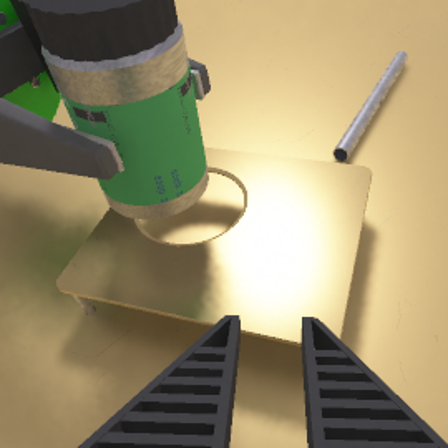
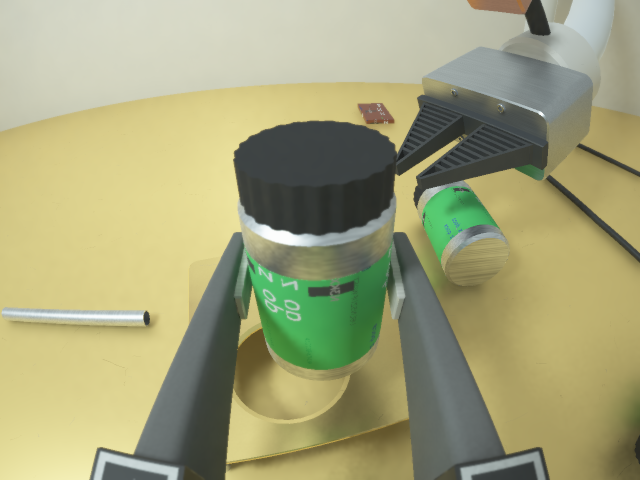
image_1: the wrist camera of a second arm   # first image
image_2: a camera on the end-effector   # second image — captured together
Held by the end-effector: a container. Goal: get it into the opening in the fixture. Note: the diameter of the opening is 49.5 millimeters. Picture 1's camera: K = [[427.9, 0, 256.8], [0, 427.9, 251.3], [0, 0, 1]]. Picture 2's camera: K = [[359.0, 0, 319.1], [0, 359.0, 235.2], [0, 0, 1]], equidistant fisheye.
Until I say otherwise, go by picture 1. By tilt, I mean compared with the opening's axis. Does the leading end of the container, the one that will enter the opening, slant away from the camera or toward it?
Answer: away
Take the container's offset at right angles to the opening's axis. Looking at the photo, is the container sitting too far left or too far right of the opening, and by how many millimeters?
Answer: Too far left, 11.4 mm
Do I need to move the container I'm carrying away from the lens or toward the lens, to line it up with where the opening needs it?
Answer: I need to move it away from the lens.
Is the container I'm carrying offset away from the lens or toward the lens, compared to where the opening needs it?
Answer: It's offset toward the lens.
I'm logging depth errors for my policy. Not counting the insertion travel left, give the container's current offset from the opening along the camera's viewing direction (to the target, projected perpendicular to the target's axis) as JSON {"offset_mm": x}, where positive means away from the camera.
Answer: {"offset_mm": -10.2}
